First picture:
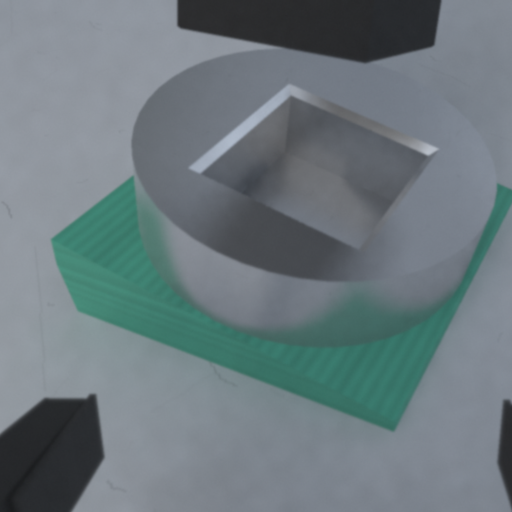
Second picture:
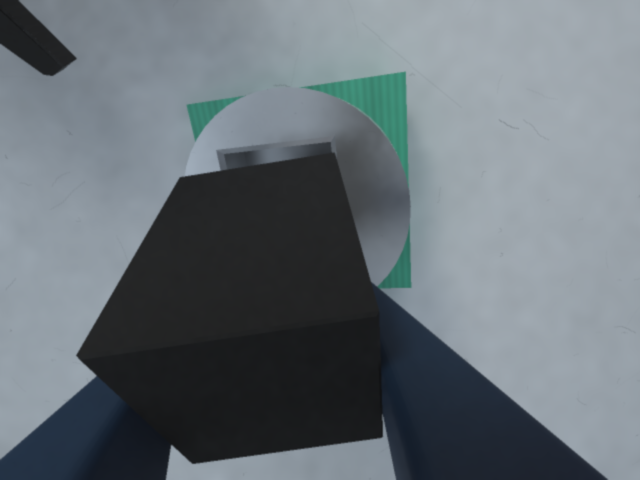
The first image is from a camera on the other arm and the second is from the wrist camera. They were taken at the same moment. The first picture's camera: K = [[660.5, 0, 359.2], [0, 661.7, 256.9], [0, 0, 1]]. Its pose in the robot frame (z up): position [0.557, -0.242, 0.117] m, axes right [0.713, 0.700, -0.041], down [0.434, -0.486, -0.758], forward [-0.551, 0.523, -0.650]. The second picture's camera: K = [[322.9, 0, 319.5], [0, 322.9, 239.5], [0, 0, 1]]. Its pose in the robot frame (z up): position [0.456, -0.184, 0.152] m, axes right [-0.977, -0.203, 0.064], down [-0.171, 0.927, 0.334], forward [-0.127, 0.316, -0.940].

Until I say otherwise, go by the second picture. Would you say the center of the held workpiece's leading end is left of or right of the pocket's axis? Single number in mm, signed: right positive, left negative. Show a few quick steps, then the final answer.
Leading end at (274, 226), pocket at (282, 203)
Gap along the axis ≈ 28.1 mm
Pushed straight in, it lands at (297, 202)
Its miss has a component of 14.5 px right
Scale that way ≈ 2.65 px/mm
Offset = 14.5 / 2.65 = 5.5 mm
So: 5.5
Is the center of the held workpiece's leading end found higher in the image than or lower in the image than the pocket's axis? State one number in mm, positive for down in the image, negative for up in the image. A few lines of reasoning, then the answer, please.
Leading end at (274, 226), pocket at (282, 203)
Gap along the axis ≈ 28.1 mm
Pushed straight in, it lands at (297, 202)
Its miss has a component of 2.2 px up in the image
Scale that way ≈ 2.66 px/mm
Offset = 2.2 / 2.66 = 0.8 mm
So: -0.8
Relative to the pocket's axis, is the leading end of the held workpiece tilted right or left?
left
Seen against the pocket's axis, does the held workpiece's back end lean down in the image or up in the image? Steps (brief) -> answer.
Leading end at (274, 226)
50 mm back along its center line: (263, 404)
If it were straight, that would be at (169, 338)
The difference has a component of 74.1 px down in the image
At about 5.18 px/mm, that's 74.1 / 5.18 = 14.3 mm
Its back end leans asin(14.3 / 50) = 17° that way, so its leading end points up in the image
So: down
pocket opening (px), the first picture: (322, 157)
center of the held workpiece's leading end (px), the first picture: (315, 38)
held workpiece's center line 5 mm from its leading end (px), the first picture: (317, 12)
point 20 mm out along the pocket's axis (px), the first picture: (334, 83)
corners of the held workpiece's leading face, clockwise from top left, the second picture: (182, 177), (333, 153), (345, 265), (229, 283)
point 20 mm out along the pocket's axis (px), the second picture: (265, 220)
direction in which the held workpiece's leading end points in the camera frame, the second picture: [-0.08, -0.61, 0.79]
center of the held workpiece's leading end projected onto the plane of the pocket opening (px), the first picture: (301, 148)
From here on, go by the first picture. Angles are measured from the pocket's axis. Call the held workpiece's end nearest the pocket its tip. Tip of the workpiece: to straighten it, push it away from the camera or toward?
Away
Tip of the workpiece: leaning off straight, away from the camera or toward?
Toward
